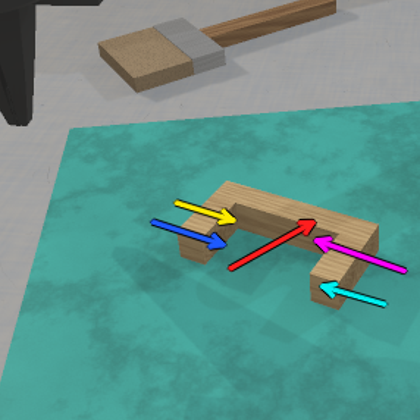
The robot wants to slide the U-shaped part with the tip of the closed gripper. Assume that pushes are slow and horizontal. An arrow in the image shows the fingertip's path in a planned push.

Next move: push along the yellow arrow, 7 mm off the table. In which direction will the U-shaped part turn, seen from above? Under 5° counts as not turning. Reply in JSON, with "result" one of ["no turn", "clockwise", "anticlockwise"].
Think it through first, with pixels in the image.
The push goes from (176, 202) to (232, 220).
In the image, it goes mostly right.
The center of mass is at (284, 233).
The push's line passes through the center of mass.
Pushing right, through the center of mass, slides it with almost no turn.
Answer: {"result": "no turn"}
